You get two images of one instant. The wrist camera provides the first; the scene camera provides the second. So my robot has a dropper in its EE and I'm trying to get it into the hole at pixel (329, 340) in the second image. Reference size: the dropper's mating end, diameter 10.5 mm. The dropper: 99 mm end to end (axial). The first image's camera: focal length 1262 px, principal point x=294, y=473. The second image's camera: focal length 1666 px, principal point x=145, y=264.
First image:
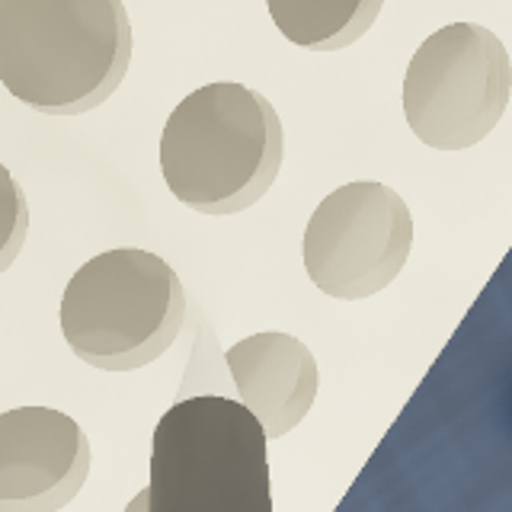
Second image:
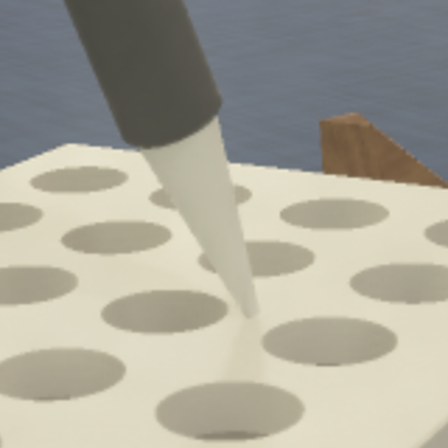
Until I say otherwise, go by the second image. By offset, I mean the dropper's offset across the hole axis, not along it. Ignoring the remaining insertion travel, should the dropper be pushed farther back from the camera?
No.

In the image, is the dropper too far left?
Yes

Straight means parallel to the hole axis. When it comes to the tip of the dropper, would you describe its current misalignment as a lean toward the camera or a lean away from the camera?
Away

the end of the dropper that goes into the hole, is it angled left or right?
right

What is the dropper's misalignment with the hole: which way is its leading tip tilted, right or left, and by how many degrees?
Right, 18 degrees

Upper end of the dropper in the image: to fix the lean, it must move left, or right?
right
